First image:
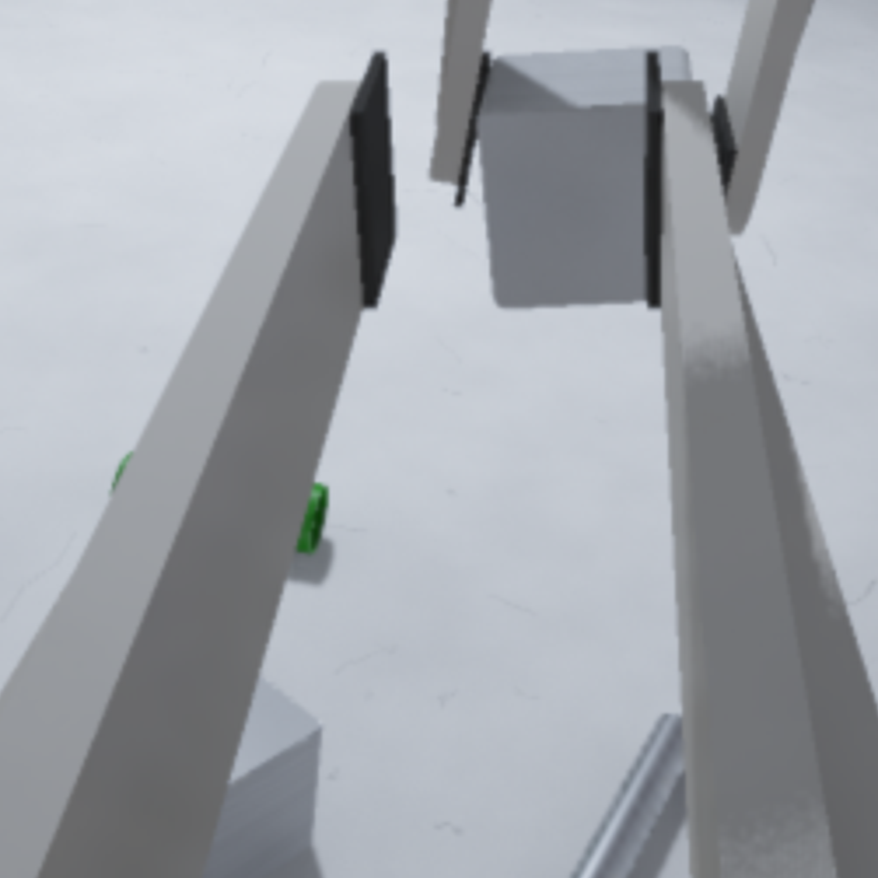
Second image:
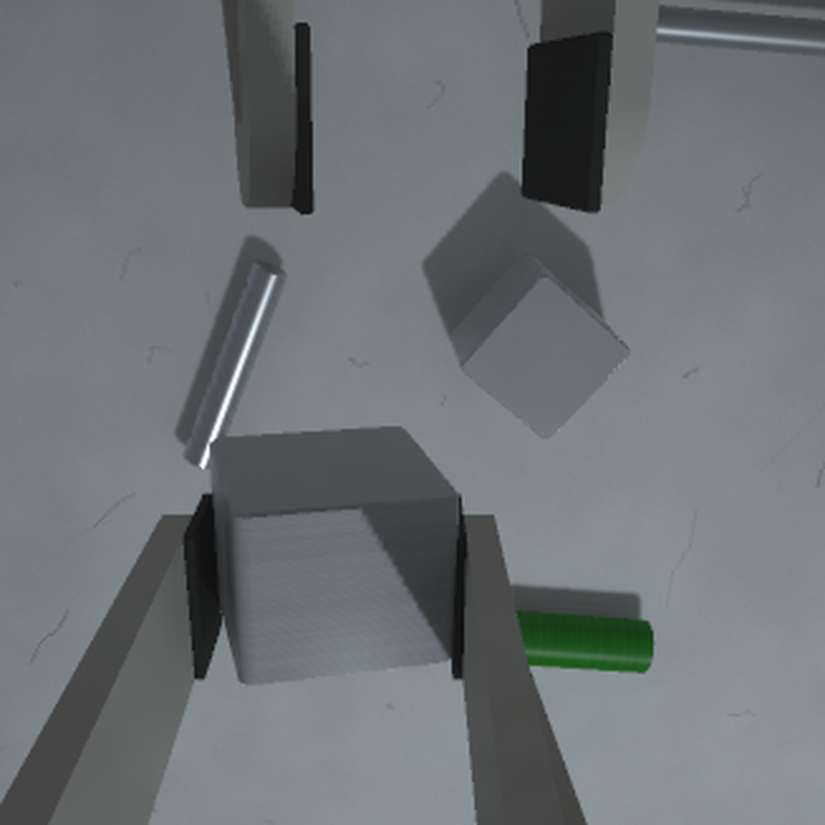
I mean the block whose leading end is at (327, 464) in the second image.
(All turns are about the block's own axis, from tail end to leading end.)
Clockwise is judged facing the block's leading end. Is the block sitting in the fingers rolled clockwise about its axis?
No
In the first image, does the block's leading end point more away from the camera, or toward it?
Toward
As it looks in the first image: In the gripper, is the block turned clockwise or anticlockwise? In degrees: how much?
15° anticlockwise
